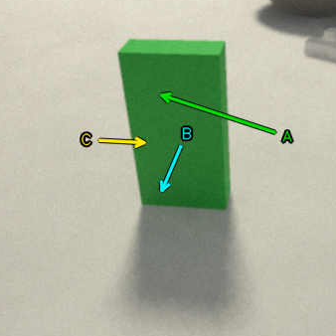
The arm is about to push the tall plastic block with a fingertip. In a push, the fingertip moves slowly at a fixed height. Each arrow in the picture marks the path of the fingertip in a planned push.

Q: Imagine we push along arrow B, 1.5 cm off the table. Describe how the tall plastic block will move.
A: It slides, and turns counterclockwise by about 55° (seen from above).
